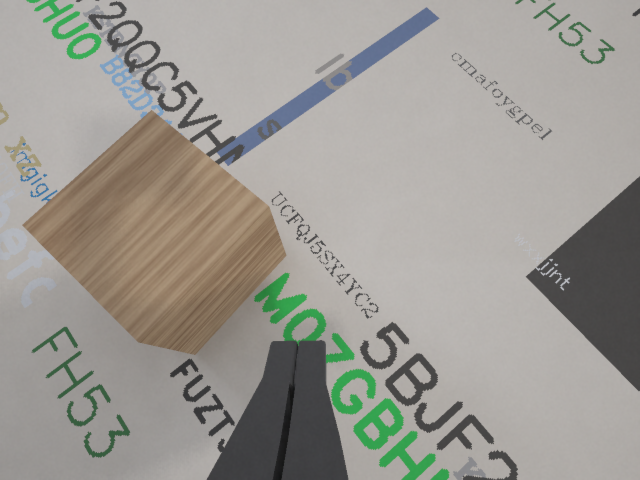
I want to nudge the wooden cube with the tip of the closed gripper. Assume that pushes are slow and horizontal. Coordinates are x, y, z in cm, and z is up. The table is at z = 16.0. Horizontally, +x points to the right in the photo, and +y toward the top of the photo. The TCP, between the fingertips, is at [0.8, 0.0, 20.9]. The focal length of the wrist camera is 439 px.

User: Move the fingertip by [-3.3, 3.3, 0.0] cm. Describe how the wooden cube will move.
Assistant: It slides along with almost no turn.

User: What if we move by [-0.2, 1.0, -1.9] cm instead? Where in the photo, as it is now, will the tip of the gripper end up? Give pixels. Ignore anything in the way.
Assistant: [298, 332]

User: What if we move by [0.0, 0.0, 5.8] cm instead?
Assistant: [275, 342]

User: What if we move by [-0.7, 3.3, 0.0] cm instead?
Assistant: [278, 256]

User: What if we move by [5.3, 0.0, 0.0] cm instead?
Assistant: [475, 360]

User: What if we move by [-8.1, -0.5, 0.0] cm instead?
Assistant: [30, 379]

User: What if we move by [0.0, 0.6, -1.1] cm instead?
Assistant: [301, 342]
